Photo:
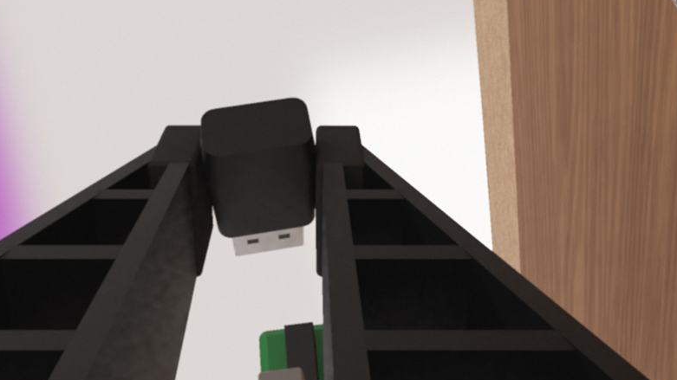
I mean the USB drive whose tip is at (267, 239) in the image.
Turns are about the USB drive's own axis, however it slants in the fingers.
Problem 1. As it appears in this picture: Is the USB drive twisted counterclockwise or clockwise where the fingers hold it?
counterclockwise
